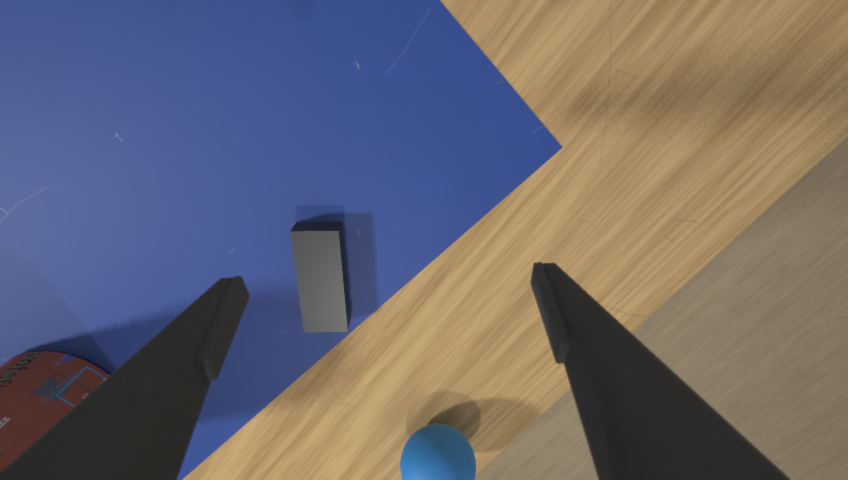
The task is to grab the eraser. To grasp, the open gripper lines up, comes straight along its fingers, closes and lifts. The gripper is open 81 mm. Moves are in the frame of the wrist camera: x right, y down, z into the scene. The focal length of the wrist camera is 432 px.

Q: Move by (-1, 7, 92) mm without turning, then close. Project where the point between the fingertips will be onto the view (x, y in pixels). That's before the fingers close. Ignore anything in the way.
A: (401, 275)

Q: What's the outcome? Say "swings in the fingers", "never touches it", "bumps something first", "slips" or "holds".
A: bumps something first

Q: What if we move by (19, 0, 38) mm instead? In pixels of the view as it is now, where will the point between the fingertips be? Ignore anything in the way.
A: (448, 269)

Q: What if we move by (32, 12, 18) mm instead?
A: (493, 310)

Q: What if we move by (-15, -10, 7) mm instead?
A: (342, 242)

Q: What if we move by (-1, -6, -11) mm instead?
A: (381, 257)
